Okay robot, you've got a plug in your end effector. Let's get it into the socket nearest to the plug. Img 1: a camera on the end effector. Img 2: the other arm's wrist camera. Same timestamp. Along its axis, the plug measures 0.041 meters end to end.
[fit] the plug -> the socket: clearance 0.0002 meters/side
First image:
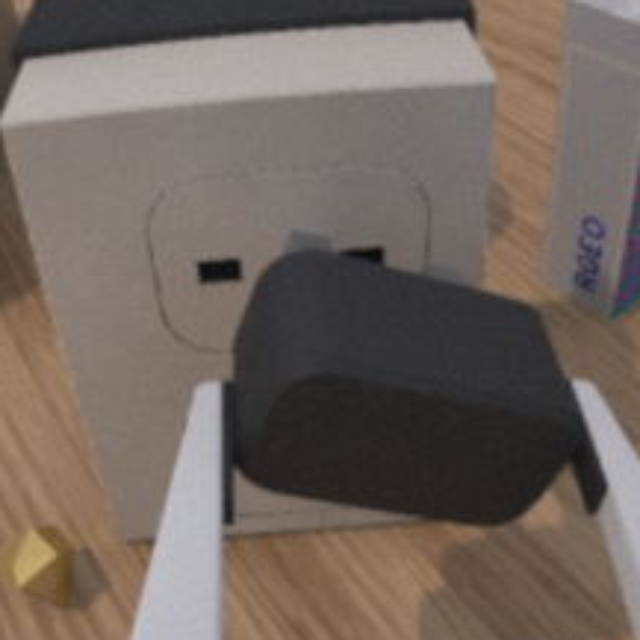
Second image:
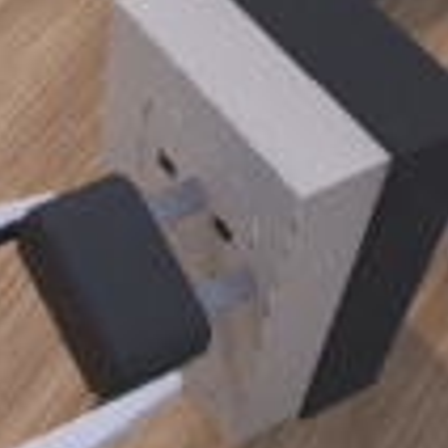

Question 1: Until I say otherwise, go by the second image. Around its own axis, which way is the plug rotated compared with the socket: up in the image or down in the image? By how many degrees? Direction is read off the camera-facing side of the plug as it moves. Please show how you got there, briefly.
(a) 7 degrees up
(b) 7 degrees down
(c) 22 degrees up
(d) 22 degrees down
Across its leading end, its midline runs from (195, 179) to (257, 291)
Matched to the socket, that would run from (189, 192) to (264, 279)
So it's rolled about 22° down in the image
=> d
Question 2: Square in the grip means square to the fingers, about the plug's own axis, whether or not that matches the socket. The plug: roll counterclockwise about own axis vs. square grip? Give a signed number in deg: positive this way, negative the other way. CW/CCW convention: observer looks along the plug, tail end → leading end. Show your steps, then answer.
Across its leading end, its midline runs from (195, 179) to (257, 291)
Square in the fingers, that would run from (190, 188) to (263, 284)
So it's rolled about 16° clockwise
=> -16
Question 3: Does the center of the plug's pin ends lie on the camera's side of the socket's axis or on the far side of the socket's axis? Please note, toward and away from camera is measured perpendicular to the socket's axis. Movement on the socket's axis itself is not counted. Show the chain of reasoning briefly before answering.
The second image: leading end at (226, 234), socket at (193, 196)
The first image: leading end at (374, 259), socket at (291, 265)
Let g be the gap along the axis, d the offset away from the second image's camera, and s the offset downward in the second image
s ≈ 10.6 mm
In the second image it looks -3.1 mm out along the axis: 0.89 g + 0.45 d - 0.01 s = -3.1
In the first image it looks 12.7 mm across the axis (right is positive): -0.56 d + 0.83 s = 12.7
Solving: g = 0.2 mm, d = -7.0 mm
=> Camera's side
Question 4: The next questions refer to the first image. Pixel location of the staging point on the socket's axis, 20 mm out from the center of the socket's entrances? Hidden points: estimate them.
(300, 352)
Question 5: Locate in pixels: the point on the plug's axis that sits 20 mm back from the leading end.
(392, 345)
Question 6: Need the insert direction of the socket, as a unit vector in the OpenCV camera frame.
[0.00, -0.66, 0.75]
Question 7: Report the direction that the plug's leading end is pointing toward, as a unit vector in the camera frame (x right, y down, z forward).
[0.00, -0.66, 0.75]
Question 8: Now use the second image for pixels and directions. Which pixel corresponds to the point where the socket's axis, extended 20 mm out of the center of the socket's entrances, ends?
(117, 229)
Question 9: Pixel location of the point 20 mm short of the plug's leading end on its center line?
(148, 270)
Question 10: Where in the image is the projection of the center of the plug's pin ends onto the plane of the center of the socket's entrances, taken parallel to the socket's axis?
(226, 234)
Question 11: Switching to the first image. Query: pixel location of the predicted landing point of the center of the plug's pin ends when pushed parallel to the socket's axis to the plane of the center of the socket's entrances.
(374, 258)
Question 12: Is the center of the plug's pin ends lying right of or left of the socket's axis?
Right
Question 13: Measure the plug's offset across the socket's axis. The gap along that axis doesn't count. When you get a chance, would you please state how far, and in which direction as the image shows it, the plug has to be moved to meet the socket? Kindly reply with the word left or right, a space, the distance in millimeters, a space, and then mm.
left 12.6 mm
